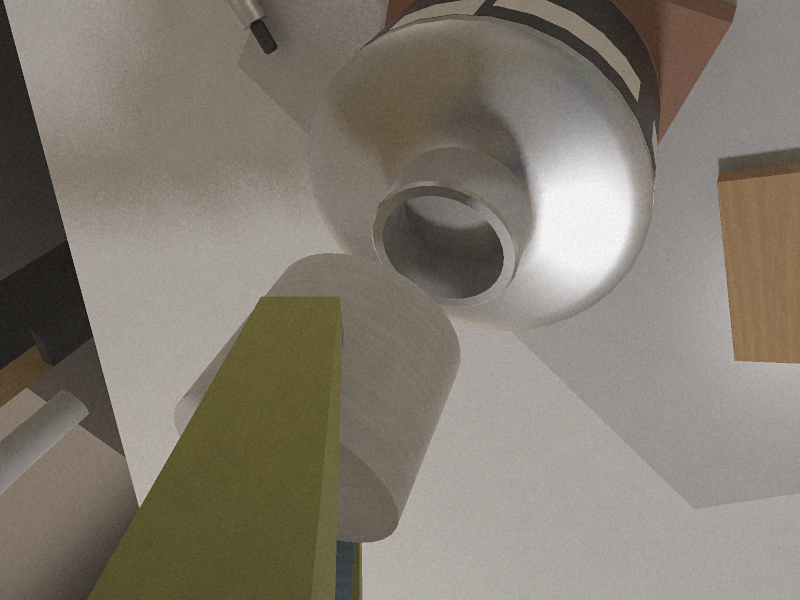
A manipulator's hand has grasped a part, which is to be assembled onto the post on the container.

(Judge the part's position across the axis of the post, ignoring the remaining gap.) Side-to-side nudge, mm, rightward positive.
5.8 mm
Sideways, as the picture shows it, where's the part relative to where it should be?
Too far left
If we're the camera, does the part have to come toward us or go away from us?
toward us
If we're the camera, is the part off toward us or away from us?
away from us
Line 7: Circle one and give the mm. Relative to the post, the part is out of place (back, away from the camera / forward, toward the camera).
Back, away from the camera, 3.6 mm
